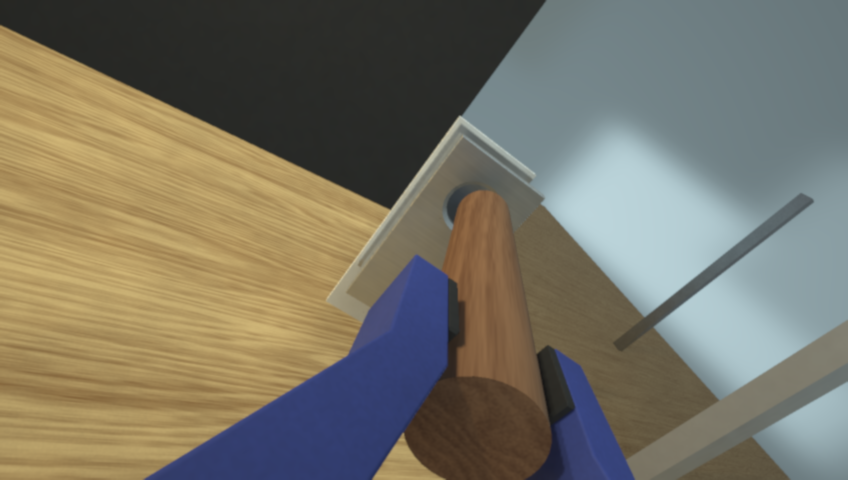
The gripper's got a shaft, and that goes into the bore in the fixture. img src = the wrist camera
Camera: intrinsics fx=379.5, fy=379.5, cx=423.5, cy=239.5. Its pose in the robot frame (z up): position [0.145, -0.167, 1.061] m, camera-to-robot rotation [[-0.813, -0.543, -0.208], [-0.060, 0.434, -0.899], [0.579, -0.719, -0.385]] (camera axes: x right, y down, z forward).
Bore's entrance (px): (472, 210)
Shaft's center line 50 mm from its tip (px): (481, 263)
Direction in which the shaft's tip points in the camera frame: [0.15, -0.36, 0.92]
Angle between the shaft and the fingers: 7.1°
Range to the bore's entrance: 18.3 cm
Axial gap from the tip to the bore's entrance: 0.0159 m
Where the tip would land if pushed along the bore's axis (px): (480, 203)

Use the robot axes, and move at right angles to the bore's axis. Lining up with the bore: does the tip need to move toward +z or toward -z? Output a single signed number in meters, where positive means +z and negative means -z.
-0.0050

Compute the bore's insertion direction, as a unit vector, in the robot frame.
[0.00, -1.00, 0.00]

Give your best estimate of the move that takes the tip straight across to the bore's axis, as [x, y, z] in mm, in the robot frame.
[0.8, 0.0, -5.0]

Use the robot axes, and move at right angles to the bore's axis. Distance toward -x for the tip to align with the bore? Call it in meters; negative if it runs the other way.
-0.0008

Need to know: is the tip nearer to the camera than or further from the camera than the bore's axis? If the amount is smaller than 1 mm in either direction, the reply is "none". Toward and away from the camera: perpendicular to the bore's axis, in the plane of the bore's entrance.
Nearer

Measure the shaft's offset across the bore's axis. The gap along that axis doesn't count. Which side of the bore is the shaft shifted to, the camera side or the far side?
The camera side, 2.7 mm.

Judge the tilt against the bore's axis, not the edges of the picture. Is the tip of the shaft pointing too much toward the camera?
No

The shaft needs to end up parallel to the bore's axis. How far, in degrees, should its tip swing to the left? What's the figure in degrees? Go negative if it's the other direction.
4.3

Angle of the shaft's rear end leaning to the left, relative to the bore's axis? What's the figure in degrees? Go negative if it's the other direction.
4.3
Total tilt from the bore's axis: 7.1°
